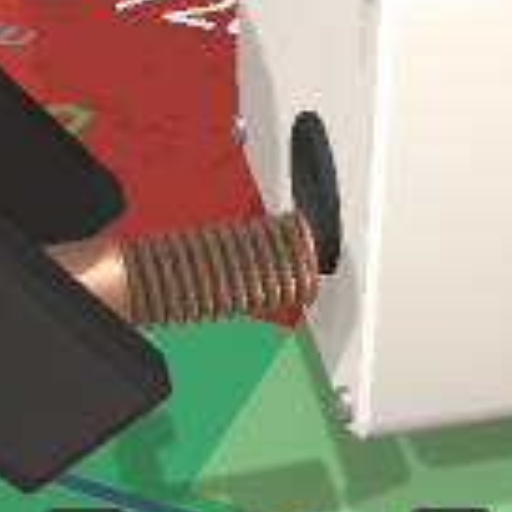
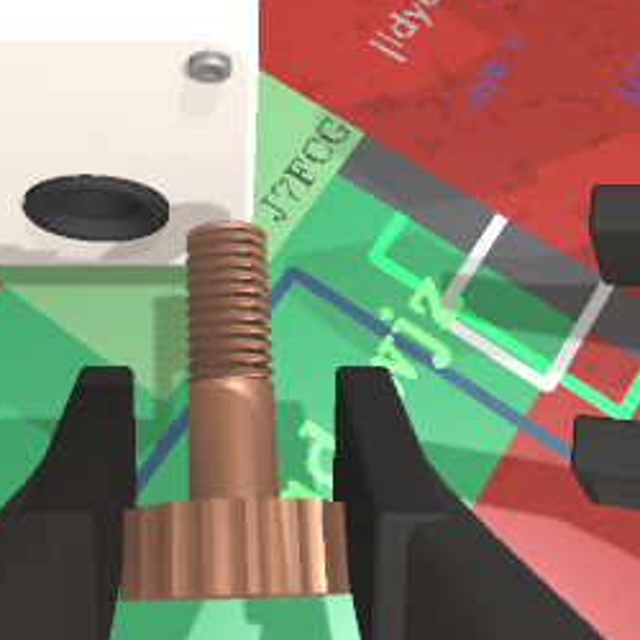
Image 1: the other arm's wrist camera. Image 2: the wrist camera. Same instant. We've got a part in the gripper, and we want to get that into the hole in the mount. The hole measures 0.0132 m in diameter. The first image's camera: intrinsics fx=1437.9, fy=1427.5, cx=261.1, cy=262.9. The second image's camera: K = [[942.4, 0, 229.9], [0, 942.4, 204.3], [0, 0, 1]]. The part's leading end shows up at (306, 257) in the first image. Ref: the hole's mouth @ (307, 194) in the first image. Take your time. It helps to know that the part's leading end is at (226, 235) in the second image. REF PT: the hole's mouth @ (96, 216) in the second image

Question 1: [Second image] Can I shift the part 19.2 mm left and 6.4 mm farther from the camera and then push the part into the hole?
Not yet. Tilt the part's back end 2 deg left, pivoting on its tip. Then make that move, and push it straight in.
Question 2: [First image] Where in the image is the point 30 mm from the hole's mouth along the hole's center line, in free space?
(79, 221)
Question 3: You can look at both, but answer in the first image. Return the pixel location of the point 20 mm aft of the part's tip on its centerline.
(139, 282)
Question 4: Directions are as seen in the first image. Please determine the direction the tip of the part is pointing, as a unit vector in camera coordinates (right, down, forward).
[0.97, -0.15, 0.19]
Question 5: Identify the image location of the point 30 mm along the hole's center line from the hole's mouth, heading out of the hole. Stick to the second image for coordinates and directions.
(82, 416)
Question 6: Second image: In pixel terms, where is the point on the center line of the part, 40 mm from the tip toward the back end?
(234, 528)
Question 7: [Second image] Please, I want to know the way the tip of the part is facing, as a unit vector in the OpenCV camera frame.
[-0.03, -0.92, 0.40]
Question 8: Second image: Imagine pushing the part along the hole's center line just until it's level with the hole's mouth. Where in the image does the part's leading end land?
(226, 204)
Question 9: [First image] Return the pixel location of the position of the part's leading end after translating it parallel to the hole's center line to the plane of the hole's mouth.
(346, 252)
